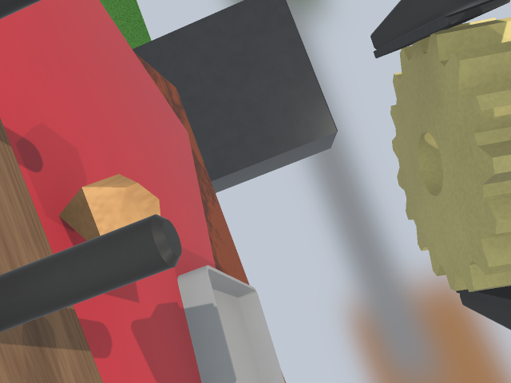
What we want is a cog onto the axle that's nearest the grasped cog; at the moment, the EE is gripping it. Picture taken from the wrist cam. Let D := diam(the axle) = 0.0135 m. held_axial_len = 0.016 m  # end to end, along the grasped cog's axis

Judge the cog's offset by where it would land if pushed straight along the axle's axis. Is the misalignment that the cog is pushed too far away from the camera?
No
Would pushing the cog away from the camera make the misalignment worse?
No
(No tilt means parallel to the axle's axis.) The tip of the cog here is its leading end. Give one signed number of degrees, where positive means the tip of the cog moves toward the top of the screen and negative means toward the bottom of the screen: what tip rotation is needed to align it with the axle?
-11
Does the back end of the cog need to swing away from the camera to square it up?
No
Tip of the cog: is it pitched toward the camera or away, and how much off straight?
Toward, 4°
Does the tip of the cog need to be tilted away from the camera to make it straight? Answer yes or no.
yes
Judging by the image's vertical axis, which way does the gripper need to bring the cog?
Up
